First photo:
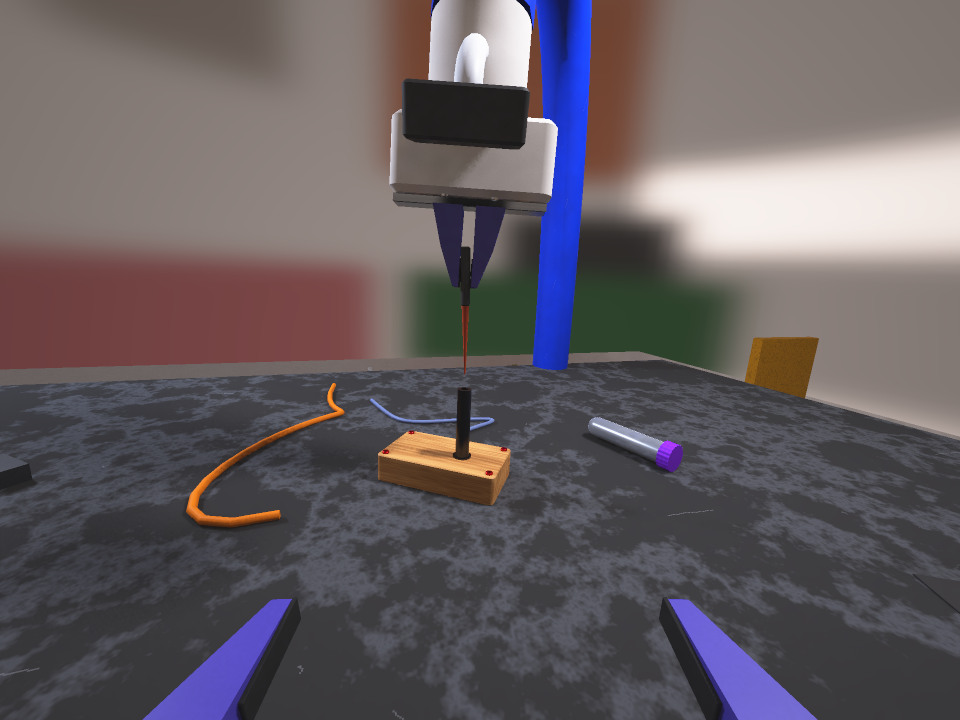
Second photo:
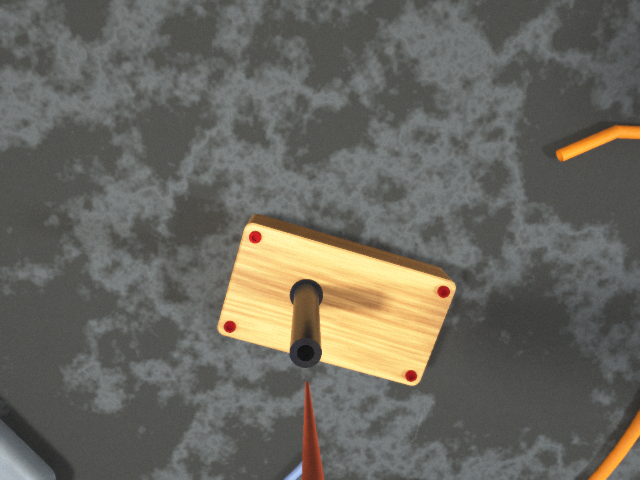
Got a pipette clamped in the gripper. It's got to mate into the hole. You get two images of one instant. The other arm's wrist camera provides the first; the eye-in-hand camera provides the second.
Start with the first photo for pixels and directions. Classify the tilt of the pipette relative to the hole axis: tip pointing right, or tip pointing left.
right
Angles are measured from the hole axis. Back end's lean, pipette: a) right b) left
b
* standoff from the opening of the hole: 10.5 mm
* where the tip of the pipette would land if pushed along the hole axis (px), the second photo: [307, 366]
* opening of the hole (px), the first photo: [464, 389]
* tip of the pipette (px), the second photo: [307, 383]
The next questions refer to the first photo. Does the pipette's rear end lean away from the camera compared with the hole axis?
no
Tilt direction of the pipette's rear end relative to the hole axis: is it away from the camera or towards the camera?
towards
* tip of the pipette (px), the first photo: [464, 374]
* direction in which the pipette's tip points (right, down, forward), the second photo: [-0.05, -0.15, 0.99]
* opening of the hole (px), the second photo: [305, 353]
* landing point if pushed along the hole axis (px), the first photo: [464, 387]
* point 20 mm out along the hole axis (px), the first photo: [465, 364]
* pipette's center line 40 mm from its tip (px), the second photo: [311, 459]
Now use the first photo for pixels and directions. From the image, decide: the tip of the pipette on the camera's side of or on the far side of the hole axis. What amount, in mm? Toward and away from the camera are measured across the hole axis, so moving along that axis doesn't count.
far side, 5.0 mm
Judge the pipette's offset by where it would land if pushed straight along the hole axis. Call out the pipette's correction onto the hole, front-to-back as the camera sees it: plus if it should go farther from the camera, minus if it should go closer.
-5.0 mm
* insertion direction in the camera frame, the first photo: [-0.05, 0.98, 0.21]
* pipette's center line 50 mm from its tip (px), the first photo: [465, 311]
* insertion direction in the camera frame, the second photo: [-0.02, -0.24, 0.97]
